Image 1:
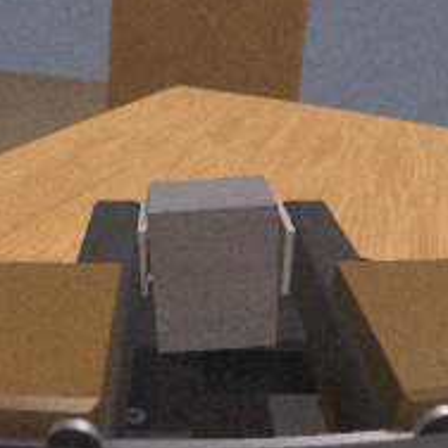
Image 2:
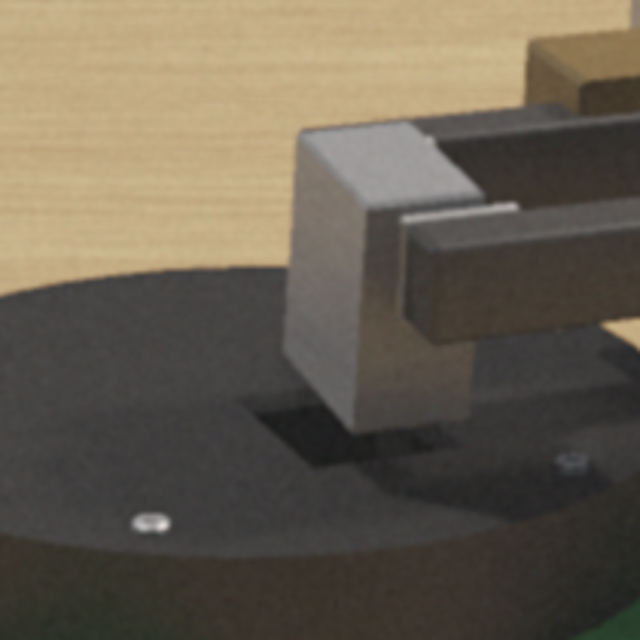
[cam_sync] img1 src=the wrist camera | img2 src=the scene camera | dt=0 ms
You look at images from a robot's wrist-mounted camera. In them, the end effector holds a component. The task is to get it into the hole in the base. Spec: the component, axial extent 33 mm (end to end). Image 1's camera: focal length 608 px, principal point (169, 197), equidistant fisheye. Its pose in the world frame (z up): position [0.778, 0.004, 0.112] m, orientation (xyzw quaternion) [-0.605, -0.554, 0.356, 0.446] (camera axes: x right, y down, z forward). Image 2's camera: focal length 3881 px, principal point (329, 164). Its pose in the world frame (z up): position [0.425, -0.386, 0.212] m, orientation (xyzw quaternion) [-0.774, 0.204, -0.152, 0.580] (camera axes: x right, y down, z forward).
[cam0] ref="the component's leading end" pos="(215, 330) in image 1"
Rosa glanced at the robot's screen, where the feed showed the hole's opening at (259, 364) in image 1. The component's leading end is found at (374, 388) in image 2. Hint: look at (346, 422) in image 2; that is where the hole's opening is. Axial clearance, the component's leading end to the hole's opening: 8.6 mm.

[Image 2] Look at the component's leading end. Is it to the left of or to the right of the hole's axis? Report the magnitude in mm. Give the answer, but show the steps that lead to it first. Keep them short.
Leading end at (374, 388), hole at (346, 422)
Gap along the axis ≈ 8.6 mm
Pushed straight in, it lands at (374, 449)
Its miss has a component of 27.7 px to the right
Scale that way ≈ 7.44 px/mm
Offset = 27.7 / 7.44 = 3.7 mm
Final answer: 3.7 mm right
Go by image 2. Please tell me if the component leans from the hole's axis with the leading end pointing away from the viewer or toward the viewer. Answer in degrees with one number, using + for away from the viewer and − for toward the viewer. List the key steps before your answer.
Leading end at (374, 388)
30 mm back along its center line: (387, 180)
If it were straight, that would be at (375, 171)
The difference has a component of 7.7 px toward the viewer
At about 2.18 px/mm, that's 7.7 / 2.18 = 3.5 mm
Its tail end leans asin(3.5 / 30) = 7° that way, so its leading end points away from the viewer
Final answer: 7
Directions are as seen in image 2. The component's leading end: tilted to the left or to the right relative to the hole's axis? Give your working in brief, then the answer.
Leading end at (374, 388)
30 mm back along its center line: (387, 180)
If it were straight, that would be at (375, 171)
The difference has a component of 12.7 px to the right
At about 7.7 px/mm, that's 12.7 / 7.7 = 1.6 mm
Its tail end leans asin(1.6 / 30) = 3° that way, so its leading end points to the left
Final answer: left
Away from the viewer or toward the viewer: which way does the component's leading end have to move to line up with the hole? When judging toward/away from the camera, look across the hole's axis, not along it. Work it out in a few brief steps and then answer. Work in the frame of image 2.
Image 2: leading end at (374, 388), hole at (346, 422)
Image 1: leading end at (215, 330), hole at (259, 364)
Let g be the gap along the axis, d the offset away from image 2's camera, and s the offset to the right in image 2
s ≈ 3.7 mm
In image 2 it looks 4.5 mm out along the axis: 0.94 g + 0.34 d = 4.5
In image 1 it looks -10.9 mm across the axis (right is positive): 0.99 d - 0.16 s = -10.9
Solving: g = 8.6 mm, d = -10.4 mm
Final answer: away
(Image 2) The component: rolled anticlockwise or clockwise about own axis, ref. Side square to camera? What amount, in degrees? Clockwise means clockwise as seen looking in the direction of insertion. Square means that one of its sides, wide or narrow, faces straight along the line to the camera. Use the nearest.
24° anticlockwise
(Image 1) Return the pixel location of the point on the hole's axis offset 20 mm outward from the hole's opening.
(272, 288)
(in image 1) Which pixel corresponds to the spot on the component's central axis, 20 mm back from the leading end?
(212, 249)
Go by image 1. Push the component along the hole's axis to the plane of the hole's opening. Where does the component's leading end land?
(211, 361)
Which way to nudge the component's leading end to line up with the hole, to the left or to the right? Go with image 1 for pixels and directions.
right
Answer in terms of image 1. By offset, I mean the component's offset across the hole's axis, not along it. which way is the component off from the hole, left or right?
left
